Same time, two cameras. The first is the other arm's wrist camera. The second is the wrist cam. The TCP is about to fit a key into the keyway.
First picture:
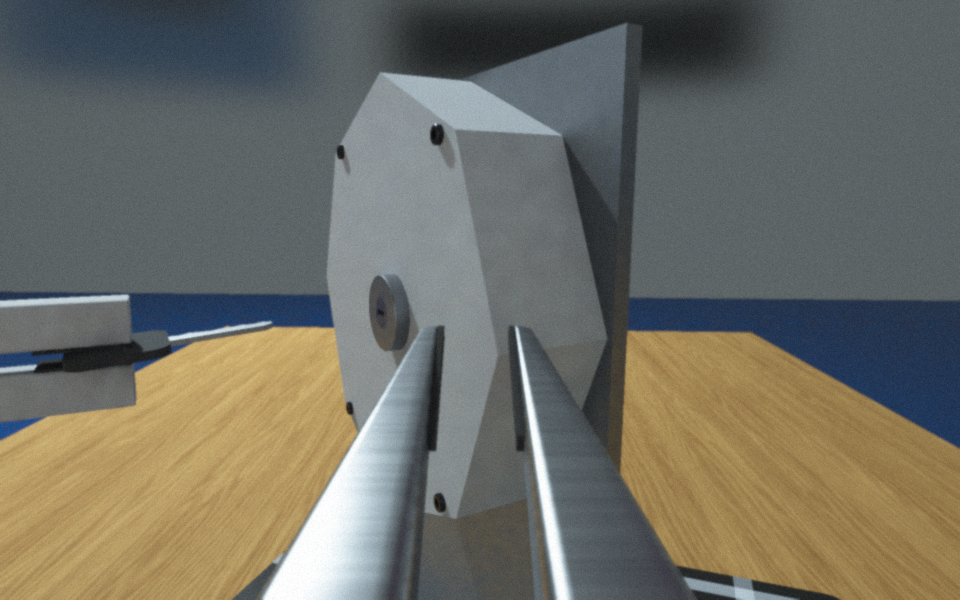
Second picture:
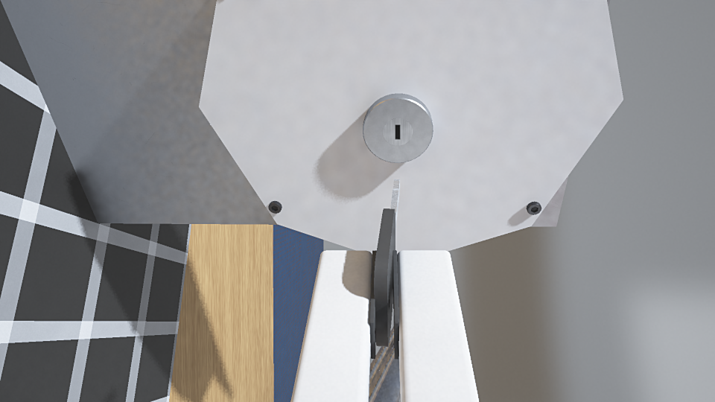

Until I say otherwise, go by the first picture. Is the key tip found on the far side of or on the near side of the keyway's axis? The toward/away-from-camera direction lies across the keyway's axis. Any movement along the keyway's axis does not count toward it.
near side
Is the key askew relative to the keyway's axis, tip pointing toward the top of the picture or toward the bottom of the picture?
up
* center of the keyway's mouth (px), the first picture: [381, 313]
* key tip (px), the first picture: [271, 324]
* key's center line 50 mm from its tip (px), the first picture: [103, 352]
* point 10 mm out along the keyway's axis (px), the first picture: [355, 315]
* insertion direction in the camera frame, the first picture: [0.88, -0.08, 0.48]
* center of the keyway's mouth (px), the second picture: [397, 132]
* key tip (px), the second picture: [397, 181]
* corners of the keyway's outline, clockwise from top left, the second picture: [395, 124], [400, 124], [400, 139], [395, 139]
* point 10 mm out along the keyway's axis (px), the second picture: [397, 142]
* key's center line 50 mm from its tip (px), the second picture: [384, 287]
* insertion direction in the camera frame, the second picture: [0.08, -0.53, 0.84]
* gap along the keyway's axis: 40.0 mm
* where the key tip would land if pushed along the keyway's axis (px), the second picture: [397, 133]
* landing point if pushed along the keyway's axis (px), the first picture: [381, 313]
